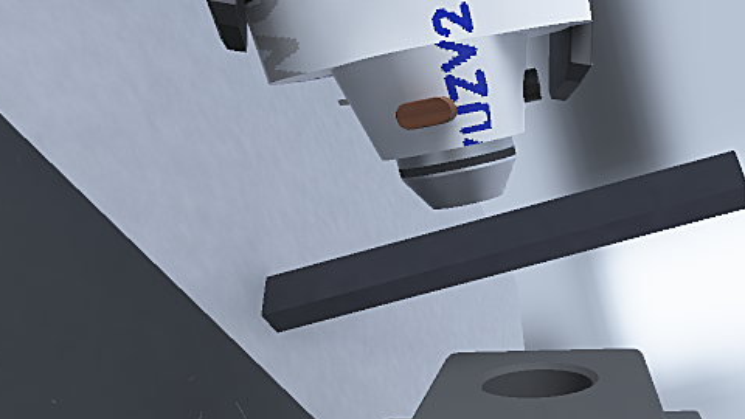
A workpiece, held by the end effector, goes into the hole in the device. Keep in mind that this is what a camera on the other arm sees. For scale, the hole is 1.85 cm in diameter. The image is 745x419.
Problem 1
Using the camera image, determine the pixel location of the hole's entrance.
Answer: [537, 378]
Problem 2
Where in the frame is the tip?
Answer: [468, 200]
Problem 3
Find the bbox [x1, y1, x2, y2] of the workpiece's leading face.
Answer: [432, 192, 503, 209]
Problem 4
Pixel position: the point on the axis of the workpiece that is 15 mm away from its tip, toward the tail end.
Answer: [442, 100]
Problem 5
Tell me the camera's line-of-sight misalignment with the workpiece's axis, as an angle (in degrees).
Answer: 84.3
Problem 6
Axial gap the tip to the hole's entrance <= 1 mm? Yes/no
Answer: No
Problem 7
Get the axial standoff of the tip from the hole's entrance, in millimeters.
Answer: 28.4
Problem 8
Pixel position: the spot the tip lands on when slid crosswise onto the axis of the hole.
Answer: [529, 202]
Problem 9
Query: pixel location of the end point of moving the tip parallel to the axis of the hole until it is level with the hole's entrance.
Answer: [480, 372]
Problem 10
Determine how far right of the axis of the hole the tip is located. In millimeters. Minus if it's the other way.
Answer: -9.4
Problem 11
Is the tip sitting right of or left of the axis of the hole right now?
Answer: Left
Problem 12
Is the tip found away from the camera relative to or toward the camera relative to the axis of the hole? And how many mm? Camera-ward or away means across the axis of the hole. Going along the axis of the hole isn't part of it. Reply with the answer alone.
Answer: 5.6 mm away
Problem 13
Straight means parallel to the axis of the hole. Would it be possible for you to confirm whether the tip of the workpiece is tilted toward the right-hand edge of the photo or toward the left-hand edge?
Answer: It is tilted toward the right-hand edge.
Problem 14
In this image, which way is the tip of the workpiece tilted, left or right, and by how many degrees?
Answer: Right, 10.4 degrees
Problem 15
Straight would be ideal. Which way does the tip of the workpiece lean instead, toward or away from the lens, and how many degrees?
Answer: Away from the lens, 2.6°
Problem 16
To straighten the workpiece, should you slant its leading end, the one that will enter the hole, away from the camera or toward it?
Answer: toward
